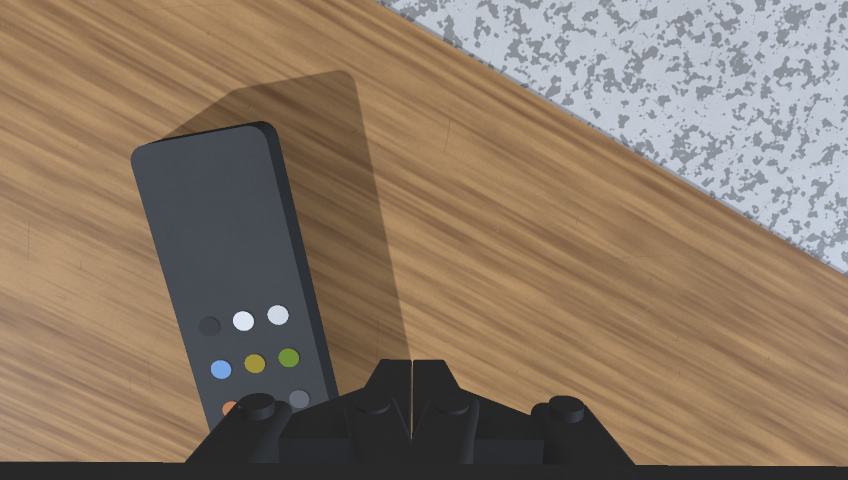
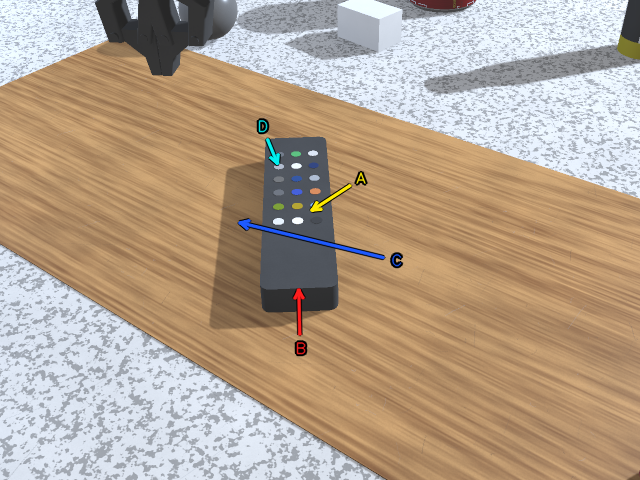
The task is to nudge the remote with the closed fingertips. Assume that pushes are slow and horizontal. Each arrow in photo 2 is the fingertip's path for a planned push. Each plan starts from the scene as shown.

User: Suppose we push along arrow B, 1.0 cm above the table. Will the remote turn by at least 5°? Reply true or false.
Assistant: false

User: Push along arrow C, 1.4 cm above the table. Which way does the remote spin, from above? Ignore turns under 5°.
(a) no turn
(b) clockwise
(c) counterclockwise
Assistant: b
